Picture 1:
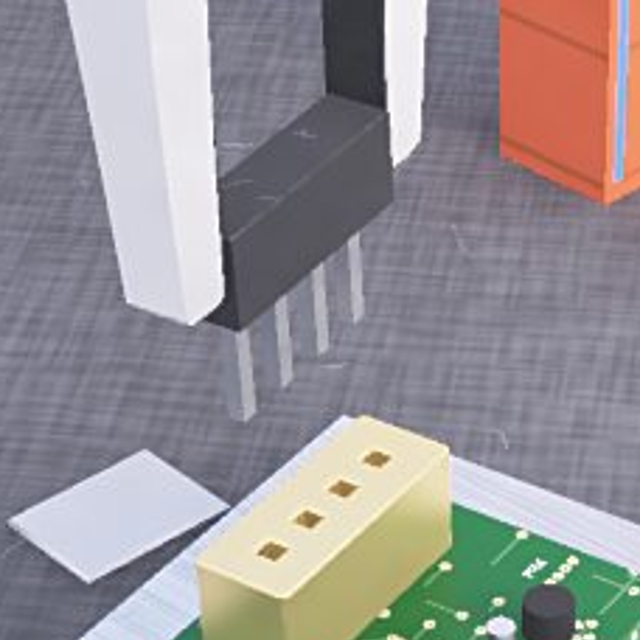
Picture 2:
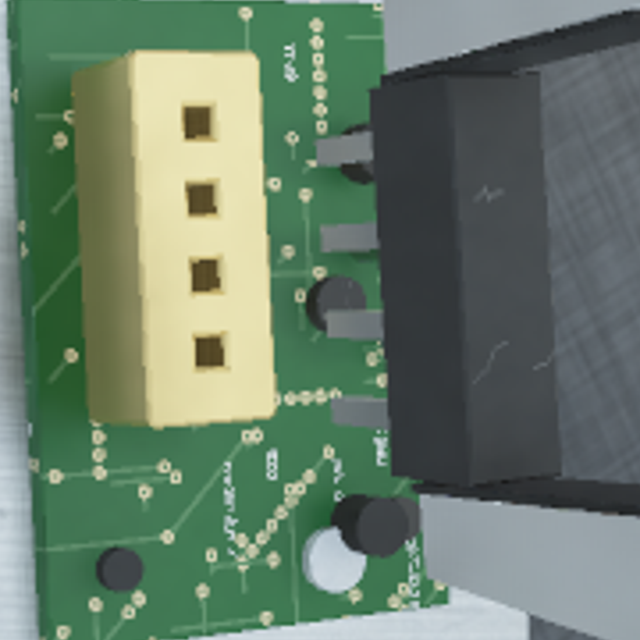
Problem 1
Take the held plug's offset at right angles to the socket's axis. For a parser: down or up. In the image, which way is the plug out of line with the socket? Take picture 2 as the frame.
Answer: down
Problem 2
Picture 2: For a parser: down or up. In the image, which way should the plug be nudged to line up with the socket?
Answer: up
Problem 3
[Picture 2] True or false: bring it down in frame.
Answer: False
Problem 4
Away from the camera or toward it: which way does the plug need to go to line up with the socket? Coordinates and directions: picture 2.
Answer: toward
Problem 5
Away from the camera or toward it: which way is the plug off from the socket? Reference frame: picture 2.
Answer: away
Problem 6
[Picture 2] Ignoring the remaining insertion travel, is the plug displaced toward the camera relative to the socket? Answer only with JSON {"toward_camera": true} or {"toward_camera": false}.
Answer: {"toward_camera": false}
